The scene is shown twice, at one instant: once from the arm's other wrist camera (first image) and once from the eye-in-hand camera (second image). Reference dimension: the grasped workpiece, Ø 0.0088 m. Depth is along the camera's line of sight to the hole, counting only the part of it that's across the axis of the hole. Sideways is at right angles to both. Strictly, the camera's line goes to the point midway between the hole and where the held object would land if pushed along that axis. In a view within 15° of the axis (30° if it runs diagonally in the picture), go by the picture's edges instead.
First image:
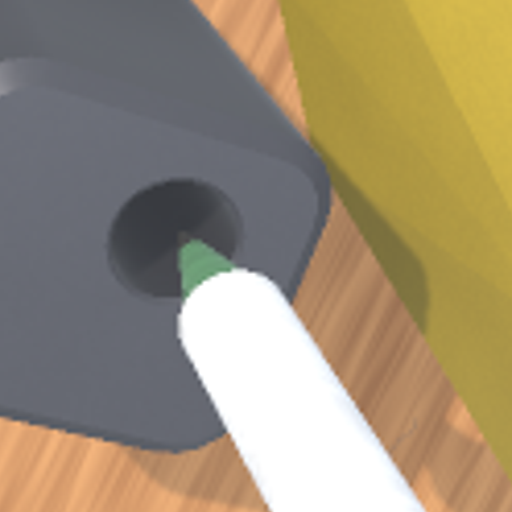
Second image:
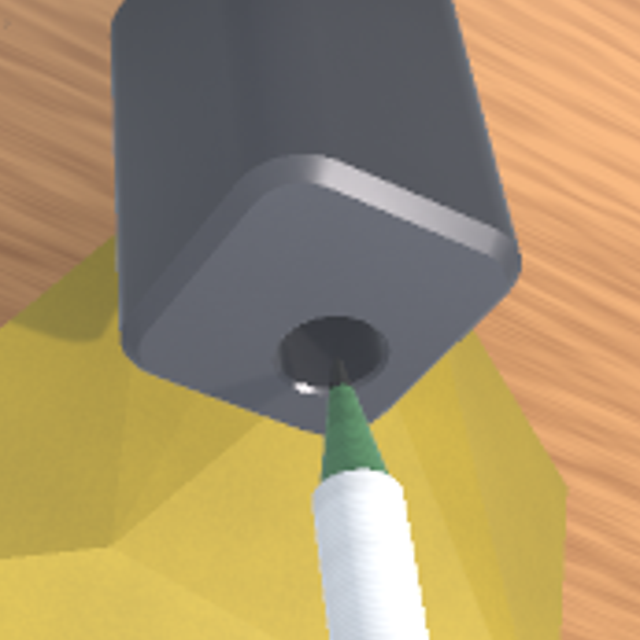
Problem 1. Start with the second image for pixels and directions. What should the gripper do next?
It's lined up and straight, so push it straight in.
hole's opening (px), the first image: x=176, y=242
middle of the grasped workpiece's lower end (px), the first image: x=182, y=235
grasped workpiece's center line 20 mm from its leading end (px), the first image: x=238, y=330
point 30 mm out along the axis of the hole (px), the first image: x=264, y=394
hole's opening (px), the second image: x=330, y=356
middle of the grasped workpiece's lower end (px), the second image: x=336, y=361
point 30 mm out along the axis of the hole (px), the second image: x=365, y=591
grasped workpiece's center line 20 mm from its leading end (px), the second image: x=359, y=511
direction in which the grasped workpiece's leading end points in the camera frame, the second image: [0.01, -0.70, 0.71]
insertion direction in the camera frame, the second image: [0.01, -0.70, 0.71]
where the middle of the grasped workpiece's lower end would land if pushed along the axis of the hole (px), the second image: x=336, y=360
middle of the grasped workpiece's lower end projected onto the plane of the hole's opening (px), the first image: x=182, y=234
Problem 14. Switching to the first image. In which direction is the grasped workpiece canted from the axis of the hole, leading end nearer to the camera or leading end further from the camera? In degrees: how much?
0°
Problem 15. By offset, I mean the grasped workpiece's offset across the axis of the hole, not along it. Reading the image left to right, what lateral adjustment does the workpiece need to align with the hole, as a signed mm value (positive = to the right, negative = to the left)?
-0.8 mm
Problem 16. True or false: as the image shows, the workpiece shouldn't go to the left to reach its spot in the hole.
False
